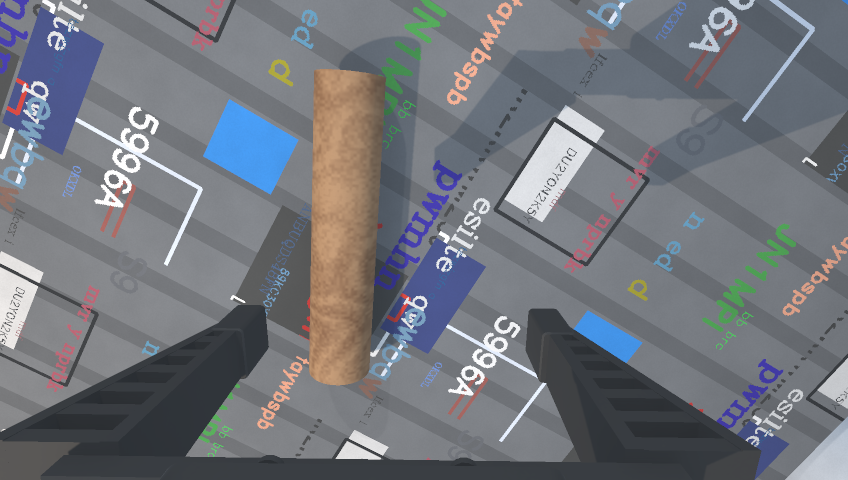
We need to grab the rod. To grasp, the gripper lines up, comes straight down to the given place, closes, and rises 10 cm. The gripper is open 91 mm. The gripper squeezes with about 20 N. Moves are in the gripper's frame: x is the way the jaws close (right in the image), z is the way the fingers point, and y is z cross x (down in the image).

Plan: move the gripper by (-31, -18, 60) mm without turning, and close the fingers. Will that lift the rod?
No.

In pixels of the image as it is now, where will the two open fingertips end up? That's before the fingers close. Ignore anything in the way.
(245, 235) and (435, 237)

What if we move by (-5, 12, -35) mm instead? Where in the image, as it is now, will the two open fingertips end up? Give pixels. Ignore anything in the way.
(205, 423) and (533, 428)

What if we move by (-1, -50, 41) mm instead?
(290, 173) and (509, 176)

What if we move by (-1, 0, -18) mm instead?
(241, 354) and (536, 358)

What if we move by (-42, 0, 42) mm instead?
(209, 284) and (412, 287)

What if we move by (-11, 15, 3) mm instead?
(243, 360) and (491, 363)

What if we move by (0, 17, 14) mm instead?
(284, 352) and (515, 355)

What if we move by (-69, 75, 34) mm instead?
(161, 438) and (353, 441)
